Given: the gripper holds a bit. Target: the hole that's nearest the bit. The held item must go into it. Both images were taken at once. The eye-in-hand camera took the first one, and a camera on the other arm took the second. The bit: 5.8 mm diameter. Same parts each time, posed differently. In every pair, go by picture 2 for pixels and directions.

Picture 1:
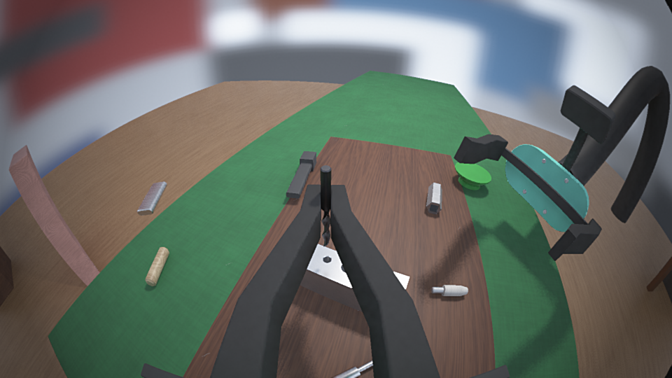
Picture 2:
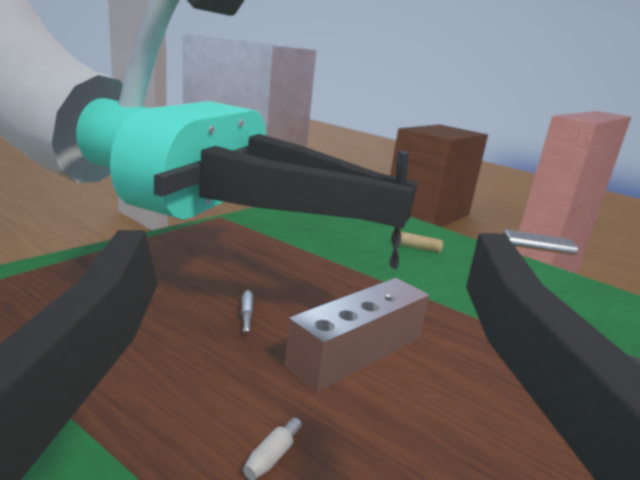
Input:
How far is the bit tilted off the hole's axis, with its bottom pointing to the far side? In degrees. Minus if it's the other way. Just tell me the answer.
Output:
-1
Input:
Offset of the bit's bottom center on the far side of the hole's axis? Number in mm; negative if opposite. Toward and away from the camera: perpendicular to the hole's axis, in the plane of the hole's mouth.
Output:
+1
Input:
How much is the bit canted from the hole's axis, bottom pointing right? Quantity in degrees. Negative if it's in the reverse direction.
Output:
+5
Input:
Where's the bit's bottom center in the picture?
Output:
(393, 267)
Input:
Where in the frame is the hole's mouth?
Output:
(389, 298)
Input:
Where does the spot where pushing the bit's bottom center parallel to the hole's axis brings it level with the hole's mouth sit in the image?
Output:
(388, 297)
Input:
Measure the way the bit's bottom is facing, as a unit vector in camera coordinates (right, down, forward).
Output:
[-0.02, 0.94, 0.34]

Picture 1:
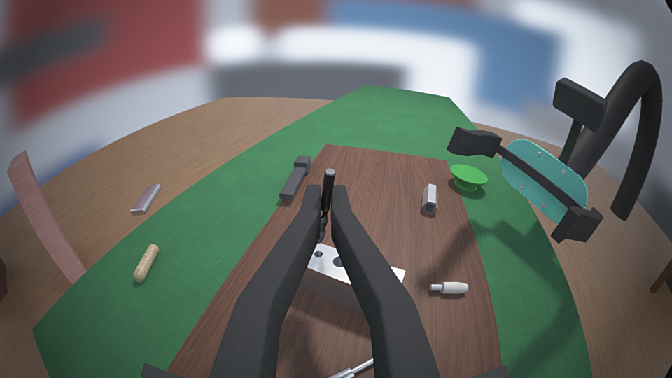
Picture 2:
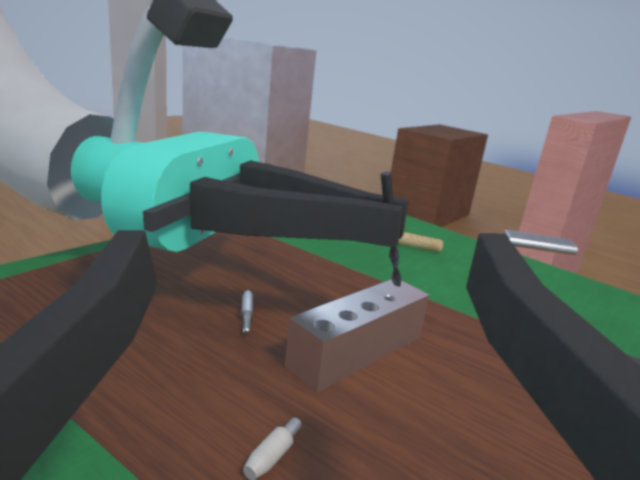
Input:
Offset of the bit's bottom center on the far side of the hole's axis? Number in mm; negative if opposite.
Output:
-2
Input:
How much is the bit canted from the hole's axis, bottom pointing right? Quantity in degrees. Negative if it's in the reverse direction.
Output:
+15
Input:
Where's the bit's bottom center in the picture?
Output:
(396, 285)
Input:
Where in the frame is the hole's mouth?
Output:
(389, 298)
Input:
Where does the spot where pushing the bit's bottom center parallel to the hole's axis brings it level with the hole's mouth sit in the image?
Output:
(393, 300)
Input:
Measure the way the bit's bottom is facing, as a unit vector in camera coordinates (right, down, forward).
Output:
[0.15, 0.92, 0.37]

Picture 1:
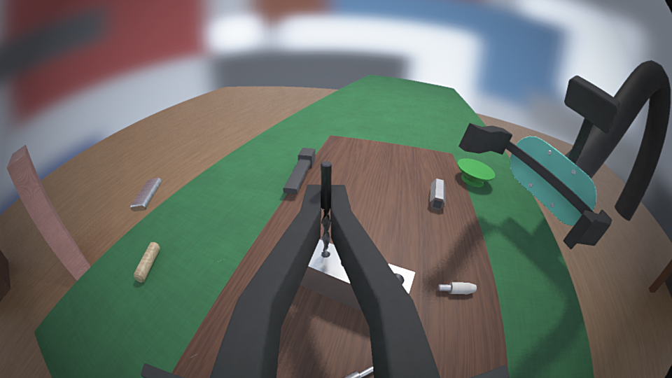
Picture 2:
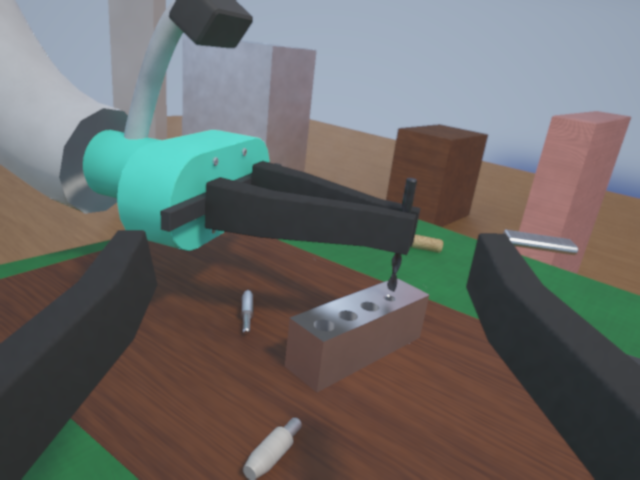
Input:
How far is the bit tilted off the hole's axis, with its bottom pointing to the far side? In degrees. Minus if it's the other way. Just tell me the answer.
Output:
0
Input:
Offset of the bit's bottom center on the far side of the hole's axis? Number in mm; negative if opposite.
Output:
0
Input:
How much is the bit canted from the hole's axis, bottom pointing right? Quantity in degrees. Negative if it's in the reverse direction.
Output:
0
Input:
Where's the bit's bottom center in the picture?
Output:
(391, 289)
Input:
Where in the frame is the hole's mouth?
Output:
(389, 298)
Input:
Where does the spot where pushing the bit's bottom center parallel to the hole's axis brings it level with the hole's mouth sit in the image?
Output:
(389, 298)
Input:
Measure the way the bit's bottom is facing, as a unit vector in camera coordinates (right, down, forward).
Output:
[-0.11, 0.92, 0.37]

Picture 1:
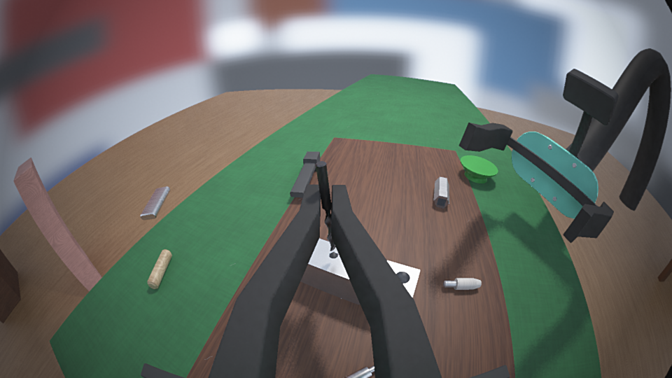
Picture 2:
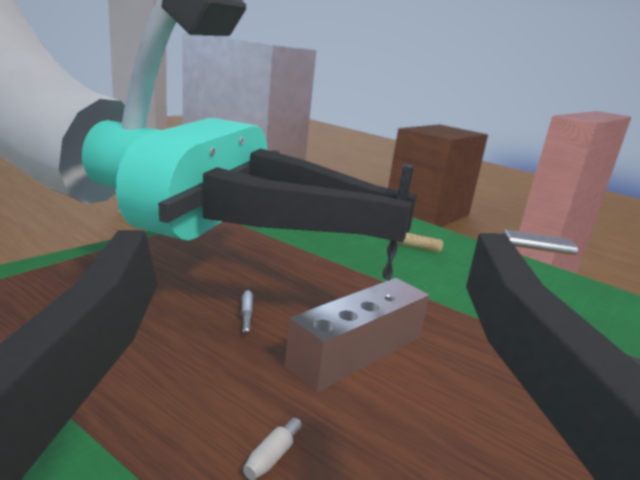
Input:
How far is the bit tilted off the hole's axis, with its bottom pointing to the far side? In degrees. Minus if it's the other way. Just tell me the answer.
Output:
-4
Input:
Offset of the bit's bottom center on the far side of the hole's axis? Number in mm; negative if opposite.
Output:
+1
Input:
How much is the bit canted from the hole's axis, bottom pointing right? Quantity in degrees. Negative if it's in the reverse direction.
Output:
-1
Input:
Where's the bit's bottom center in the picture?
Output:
(386, 278)
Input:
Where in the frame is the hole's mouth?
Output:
(389, 298)
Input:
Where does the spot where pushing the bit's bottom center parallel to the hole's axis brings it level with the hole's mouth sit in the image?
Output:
(383, 296)
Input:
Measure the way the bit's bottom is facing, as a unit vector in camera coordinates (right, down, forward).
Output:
[-0.14, 0.94, 0.31]

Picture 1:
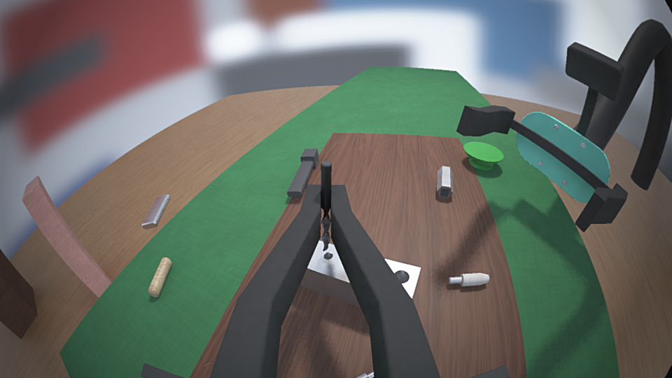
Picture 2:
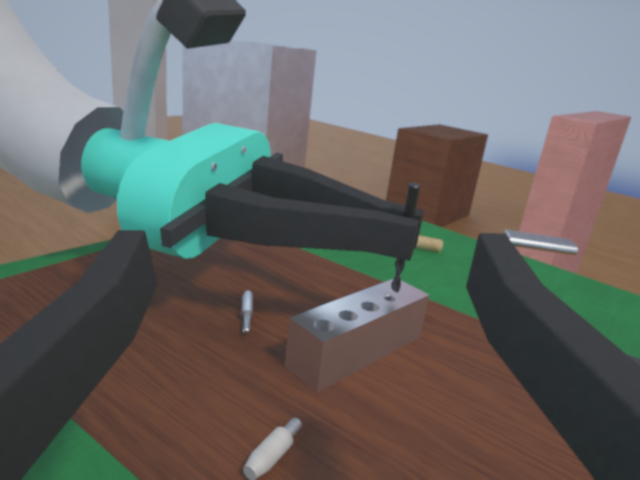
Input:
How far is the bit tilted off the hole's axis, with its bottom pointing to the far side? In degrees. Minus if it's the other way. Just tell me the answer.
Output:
+7
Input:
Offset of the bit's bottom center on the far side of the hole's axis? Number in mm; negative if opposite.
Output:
+1
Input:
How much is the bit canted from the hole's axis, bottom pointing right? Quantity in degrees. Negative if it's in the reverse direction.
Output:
0
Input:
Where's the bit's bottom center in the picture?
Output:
(394, 290)
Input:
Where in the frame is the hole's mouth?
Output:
(389, 298)
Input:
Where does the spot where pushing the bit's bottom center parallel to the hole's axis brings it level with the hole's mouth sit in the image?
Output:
(393, 298)
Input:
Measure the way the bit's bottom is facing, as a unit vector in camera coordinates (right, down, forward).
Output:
[-0.08, 0.87, 0.48]

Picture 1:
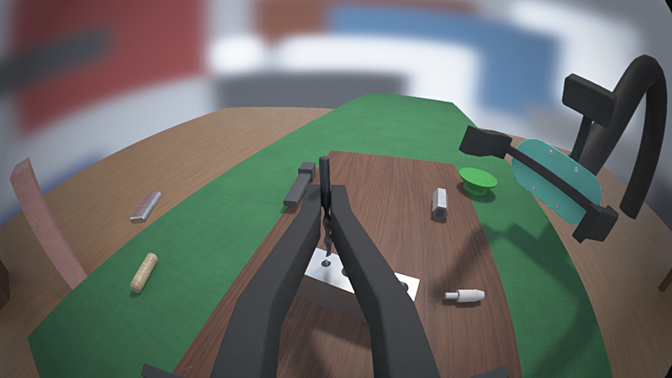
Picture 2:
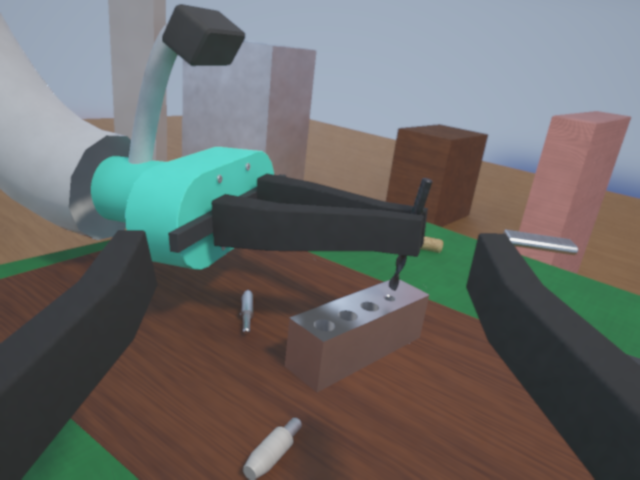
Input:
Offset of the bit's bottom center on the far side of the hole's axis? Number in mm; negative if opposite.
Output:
-2
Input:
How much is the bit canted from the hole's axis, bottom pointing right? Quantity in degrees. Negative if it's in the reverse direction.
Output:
-7
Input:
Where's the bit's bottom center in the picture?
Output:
(392, 288)
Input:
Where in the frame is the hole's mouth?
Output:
(389, 298)
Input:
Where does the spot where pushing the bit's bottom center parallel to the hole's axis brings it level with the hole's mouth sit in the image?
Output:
(389, 300)
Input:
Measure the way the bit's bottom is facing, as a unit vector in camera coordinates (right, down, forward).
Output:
[-0.22, 0.90, 0.38]
